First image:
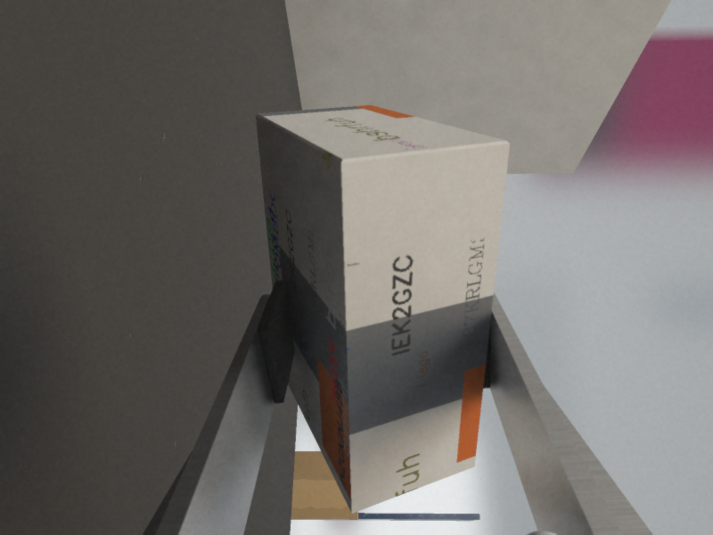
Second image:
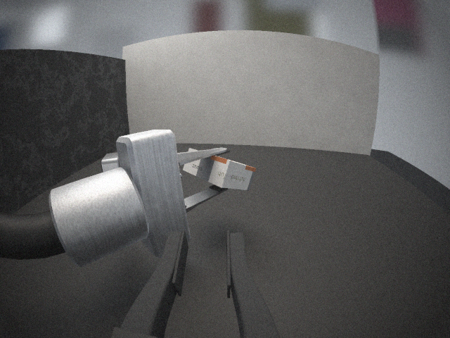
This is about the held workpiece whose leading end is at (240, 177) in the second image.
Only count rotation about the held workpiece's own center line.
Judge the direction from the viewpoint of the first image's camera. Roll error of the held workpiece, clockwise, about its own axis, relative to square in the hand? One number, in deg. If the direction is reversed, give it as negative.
-24
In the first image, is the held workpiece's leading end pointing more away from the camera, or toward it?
away
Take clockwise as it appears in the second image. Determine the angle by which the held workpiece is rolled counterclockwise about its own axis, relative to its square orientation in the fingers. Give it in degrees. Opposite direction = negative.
-24
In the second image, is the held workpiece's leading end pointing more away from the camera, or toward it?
toward
